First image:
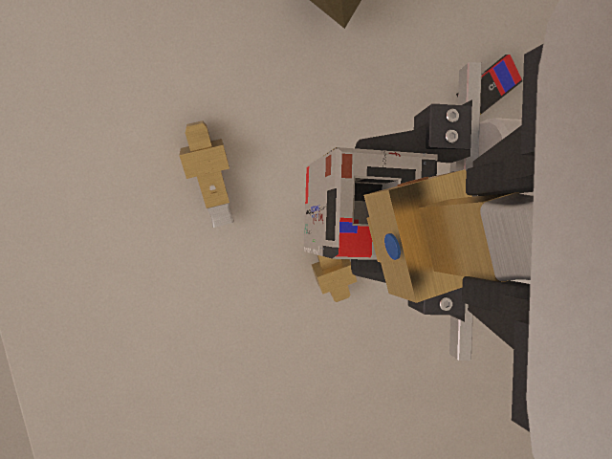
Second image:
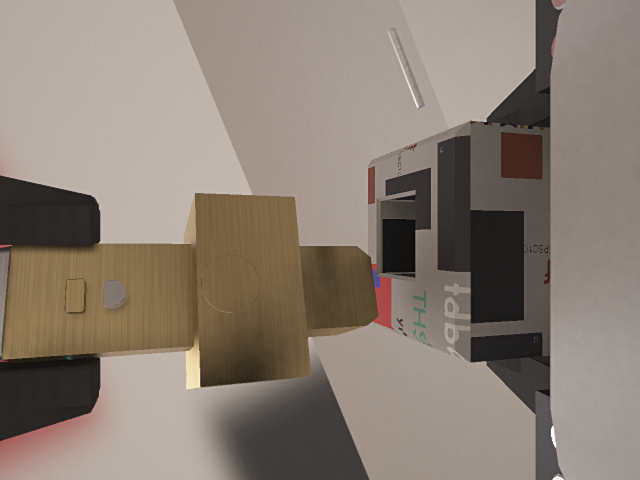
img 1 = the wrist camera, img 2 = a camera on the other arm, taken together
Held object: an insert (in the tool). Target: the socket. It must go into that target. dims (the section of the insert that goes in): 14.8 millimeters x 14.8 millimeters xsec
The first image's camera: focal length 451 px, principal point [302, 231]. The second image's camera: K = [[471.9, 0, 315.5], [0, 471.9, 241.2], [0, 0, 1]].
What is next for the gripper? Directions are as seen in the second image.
Swing the insert's back end 2.7° farther from the camera, pivoting on its tip. Roll it 17.1° clockwise, as seen from its back end. Shift the insert 11 mm up in the image and 1 mm farther from the camera. Then slide it straight in.

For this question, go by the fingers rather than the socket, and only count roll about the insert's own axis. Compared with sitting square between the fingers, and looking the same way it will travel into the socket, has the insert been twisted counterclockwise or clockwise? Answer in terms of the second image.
counterclockwise

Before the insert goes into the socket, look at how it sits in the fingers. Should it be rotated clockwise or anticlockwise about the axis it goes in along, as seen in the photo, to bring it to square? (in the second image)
It should be rotated clockwise.
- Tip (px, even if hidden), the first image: [388, 233]
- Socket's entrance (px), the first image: [376, 201]
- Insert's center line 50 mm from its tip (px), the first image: [480, 236]
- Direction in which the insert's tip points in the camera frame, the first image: [-0.24, -0.01, 0.97]
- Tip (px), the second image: [362, 292]
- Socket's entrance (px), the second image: [394, 236]
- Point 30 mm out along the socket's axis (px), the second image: [249, 236]
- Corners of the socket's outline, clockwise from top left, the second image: [377, 200], [413, 194], [413, 278], [377, 272]
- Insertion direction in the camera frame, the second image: [0.95, 0.00, 0.30]
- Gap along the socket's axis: 8 mm
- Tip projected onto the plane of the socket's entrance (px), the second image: [397, 291]
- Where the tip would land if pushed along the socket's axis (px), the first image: [379, 233]

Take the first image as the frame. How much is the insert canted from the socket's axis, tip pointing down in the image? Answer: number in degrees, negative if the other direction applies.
0.0
